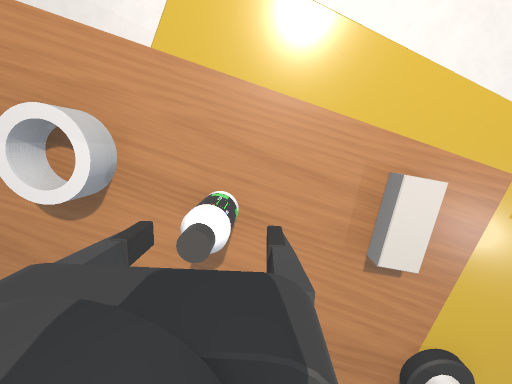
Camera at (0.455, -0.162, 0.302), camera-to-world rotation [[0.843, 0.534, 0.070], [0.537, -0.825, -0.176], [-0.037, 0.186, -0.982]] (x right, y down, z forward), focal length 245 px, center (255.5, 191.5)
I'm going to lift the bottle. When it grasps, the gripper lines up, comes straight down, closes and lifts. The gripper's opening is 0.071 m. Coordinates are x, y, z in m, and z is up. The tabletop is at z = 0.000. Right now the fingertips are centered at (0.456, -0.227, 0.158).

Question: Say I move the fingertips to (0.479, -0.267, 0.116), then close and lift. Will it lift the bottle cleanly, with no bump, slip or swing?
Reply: No
